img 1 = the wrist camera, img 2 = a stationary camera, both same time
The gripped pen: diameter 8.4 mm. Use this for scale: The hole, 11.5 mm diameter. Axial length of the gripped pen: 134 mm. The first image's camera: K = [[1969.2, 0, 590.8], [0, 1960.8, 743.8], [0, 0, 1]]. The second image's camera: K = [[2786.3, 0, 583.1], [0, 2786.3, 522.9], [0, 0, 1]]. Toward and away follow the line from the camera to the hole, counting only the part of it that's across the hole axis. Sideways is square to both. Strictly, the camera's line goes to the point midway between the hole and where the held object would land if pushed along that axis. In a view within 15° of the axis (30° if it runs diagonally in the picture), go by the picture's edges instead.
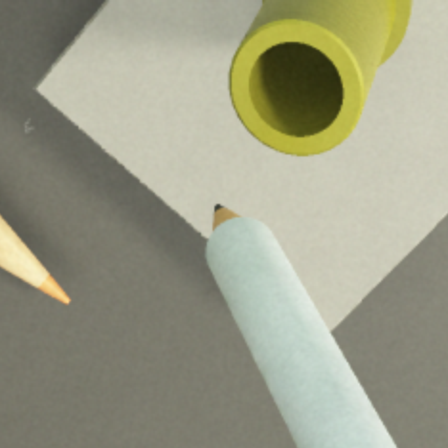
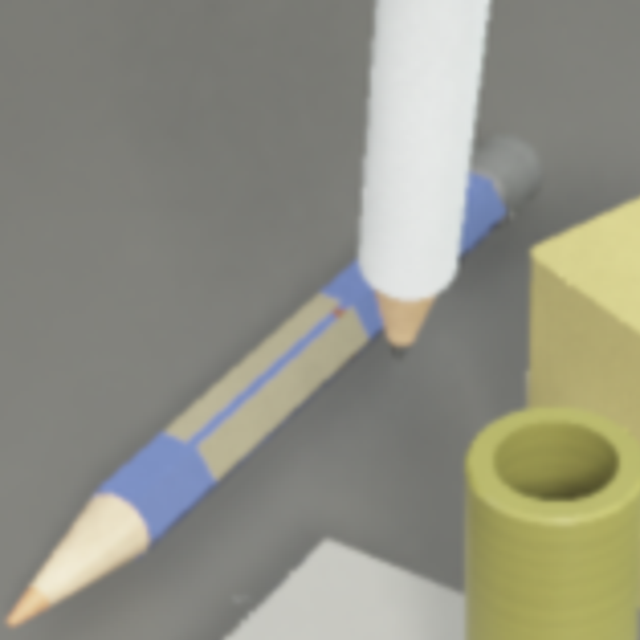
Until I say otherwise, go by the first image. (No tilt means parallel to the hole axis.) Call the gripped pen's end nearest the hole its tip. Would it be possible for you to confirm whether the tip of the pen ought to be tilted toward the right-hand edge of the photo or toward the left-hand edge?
It ought to be tilted toward the right-hand edge.

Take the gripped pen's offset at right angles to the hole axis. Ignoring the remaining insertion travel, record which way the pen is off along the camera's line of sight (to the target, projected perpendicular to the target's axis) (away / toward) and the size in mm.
Away, 15 mm

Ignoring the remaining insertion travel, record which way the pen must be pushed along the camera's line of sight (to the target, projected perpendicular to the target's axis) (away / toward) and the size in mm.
Toward, 15 mm

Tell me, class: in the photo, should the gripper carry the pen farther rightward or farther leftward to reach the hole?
It should carry it farther rightward.
